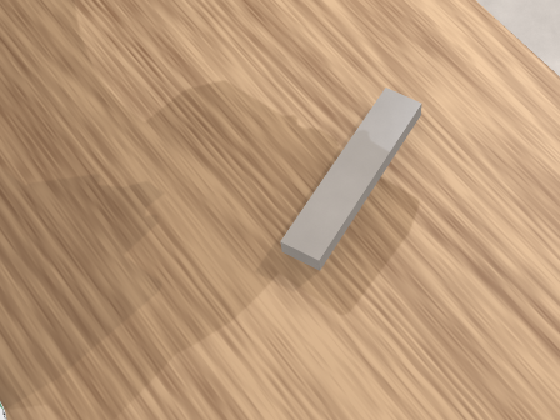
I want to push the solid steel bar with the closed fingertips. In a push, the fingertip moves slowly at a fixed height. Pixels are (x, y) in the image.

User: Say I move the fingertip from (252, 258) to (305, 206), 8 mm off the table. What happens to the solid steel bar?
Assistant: It slides along with almost no turn.
